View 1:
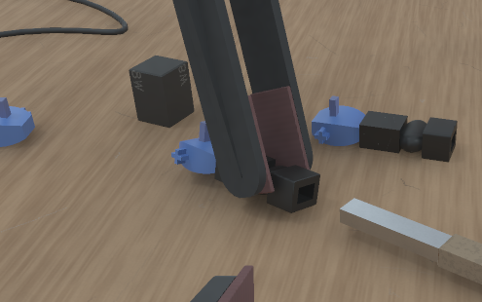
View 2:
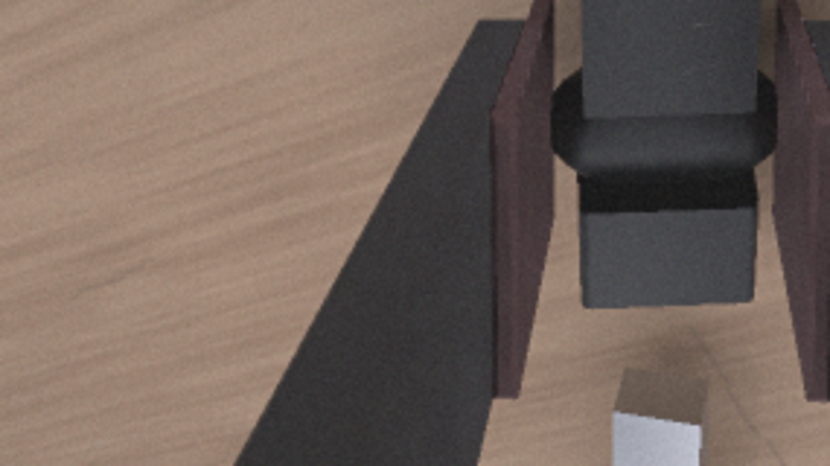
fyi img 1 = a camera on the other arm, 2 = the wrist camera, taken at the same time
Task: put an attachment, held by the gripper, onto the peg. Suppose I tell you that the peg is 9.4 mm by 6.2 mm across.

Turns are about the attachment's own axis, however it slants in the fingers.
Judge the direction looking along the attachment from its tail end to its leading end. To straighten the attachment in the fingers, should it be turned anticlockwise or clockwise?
Clockwise
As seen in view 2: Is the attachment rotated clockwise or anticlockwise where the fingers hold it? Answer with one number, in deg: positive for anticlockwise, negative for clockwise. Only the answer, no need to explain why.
3.8
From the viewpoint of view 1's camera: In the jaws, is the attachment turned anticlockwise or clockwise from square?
Clockwise
